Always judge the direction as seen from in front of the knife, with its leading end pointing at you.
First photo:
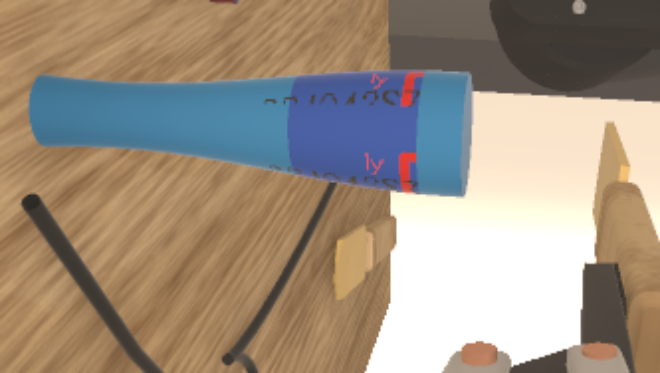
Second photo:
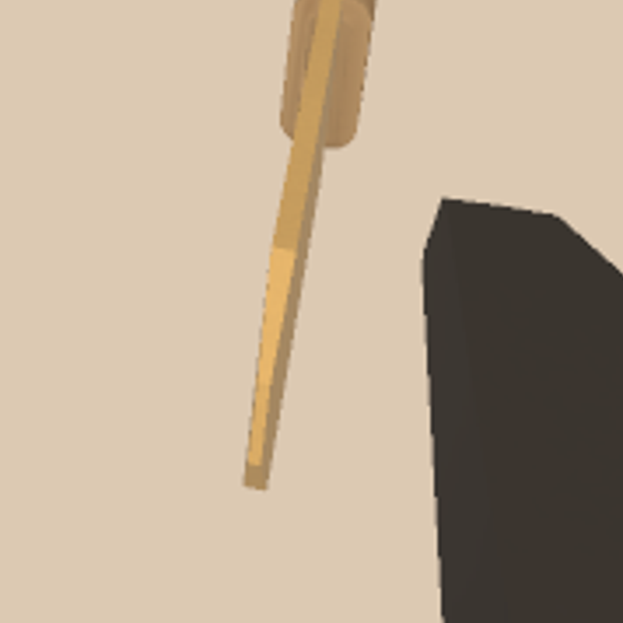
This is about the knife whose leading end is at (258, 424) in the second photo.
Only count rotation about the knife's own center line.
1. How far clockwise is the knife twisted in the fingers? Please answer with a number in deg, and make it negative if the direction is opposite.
-6.7

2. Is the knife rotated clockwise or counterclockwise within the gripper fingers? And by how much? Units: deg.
Counterclockwise, 6.7°
